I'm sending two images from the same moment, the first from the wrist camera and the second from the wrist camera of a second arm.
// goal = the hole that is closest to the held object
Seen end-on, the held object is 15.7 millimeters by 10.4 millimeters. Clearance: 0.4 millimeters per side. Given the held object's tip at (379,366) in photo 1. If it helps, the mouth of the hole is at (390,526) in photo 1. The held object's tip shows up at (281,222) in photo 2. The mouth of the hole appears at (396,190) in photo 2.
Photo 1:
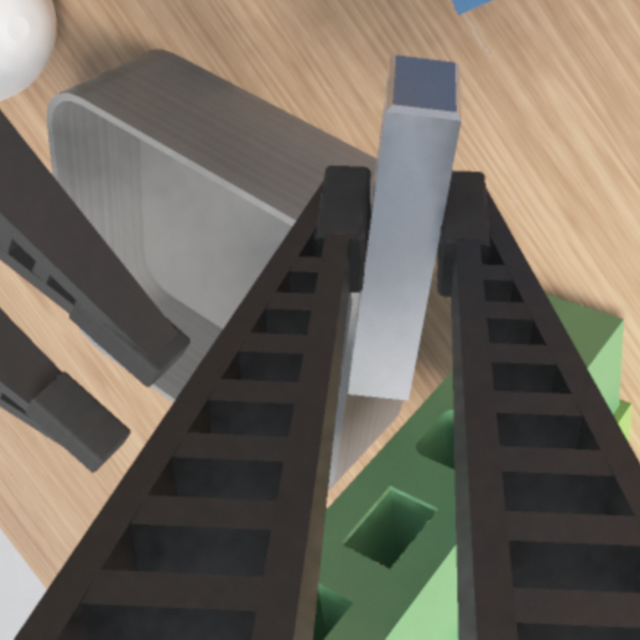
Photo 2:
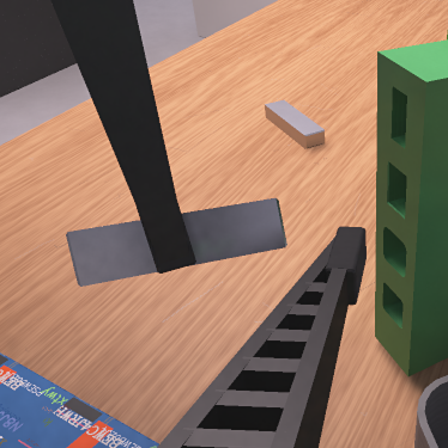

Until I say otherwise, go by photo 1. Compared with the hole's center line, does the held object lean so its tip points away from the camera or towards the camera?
away
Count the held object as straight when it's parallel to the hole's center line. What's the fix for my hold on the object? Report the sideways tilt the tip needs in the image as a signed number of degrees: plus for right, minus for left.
10°
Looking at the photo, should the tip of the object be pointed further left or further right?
It should be pointed further right.
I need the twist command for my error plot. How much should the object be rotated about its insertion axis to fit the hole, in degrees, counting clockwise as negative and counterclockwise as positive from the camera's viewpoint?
-33°
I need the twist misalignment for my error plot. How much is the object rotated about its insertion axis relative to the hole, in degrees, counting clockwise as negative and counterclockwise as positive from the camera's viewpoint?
33°
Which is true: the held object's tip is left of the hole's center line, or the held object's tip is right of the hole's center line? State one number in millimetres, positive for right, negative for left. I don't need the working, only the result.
1
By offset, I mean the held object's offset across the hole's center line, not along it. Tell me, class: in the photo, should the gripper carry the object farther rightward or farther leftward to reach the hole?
It should carry it farther leftward.
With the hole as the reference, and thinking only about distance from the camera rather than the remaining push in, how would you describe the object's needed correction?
Further from the camera
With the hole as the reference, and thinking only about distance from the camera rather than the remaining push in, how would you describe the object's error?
Closer to the camera than the target
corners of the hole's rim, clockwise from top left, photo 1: (390,488), (436,509), (389,567), (343,543)
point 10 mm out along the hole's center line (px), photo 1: (386,491)
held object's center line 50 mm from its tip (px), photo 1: (417,133)
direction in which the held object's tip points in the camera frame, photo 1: [-0.12, 0.79, 0.60]
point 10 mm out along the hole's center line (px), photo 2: (371,197)
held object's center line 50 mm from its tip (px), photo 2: (108,252)
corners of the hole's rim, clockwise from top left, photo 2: (388,162), (406,177), (404,217), (387,202)
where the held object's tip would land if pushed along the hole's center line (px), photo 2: (394,188)
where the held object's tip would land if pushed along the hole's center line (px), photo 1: (396,529)
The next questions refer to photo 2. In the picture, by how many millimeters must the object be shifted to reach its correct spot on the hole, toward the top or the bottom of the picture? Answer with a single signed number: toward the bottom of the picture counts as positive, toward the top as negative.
+1 mm
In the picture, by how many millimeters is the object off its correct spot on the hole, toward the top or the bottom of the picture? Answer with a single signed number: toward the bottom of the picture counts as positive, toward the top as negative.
-1 mm
